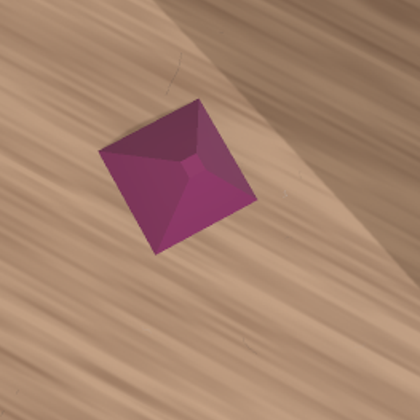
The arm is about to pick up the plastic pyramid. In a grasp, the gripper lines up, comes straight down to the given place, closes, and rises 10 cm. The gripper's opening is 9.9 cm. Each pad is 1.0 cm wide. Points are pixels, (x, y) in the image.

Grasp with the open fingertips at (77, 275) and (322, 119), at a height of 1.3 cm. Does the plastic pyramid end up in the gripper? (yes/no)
no
